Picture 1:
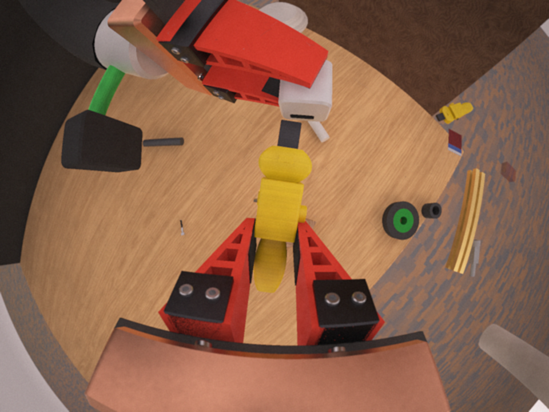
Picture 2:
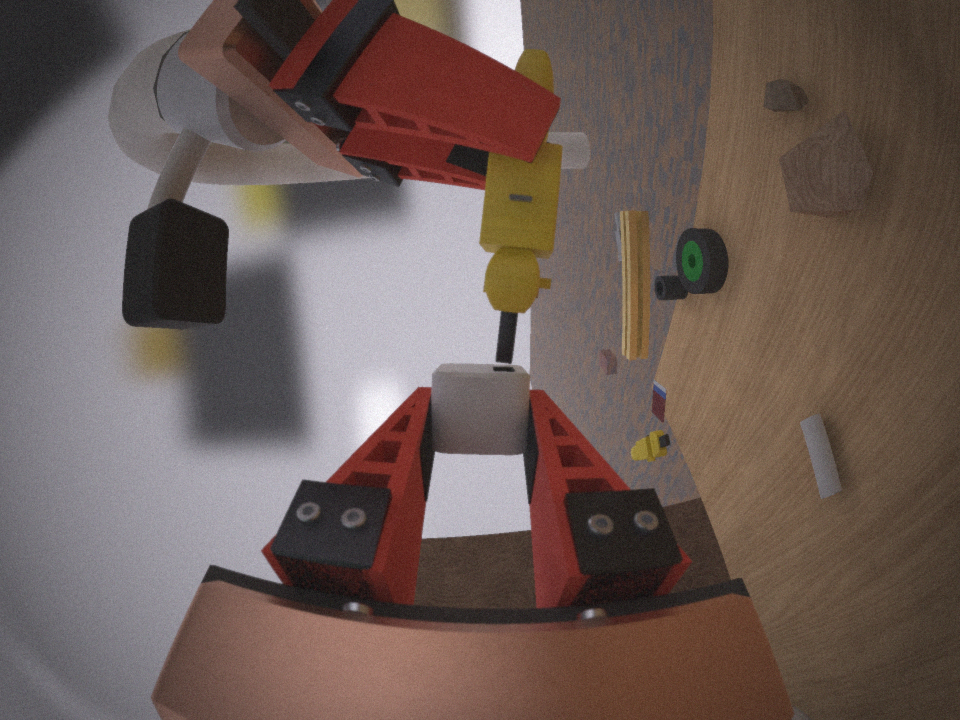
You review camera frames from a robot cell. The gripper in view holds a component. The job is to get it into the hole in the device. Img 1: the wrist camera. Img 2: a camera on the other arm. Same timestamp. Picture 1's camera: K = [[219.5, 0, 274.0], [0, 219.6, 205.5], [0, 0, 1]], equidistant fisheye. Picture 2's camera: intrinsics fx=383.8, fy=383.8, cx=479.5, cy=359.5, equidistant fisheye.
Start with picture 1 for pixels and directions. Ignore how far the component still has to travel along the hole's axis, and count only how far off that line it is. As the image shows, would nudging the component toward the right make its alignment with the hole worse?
No
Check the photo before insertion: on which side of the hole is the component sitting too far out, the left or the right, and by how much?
The left, 4.8 mm
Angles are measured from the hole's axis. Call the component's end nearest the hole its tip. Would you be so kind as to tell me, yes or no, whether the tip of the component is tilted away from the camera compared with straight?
No
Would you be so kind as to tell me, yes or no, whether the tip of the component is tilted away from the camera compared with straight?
No
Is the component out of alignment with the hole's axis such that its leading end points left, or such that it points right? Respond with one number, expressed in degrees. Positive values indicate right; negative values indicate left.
+4
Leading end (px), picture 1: (291, 121)
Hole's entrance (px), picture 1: (302, 116)
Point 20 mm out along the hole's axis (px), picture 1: (299, 158)
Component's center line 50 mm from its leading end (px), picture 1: (275, 226)
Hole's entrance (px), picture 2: (503, 369)
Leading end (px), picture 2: (504, 360)
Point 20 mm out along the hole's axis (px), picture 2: (505, 294)
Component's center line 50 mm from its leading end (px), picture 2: (525, 167)
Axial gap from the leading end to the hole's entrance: 2.9 mm
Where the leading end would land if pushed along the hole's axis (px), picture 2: (503, 371)
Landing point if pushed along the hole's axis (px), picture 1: (291, 116)
